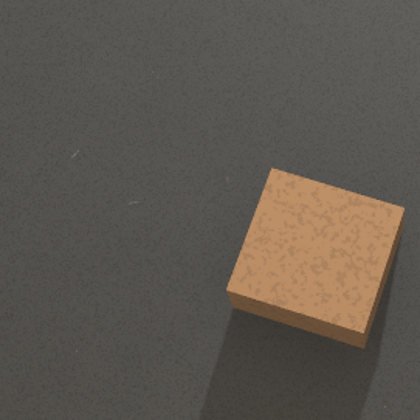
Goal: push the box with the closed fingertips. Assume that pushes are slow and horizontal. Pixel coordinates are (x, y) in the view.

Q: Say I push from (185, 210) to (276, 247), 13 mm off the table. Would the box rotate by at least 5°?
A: No
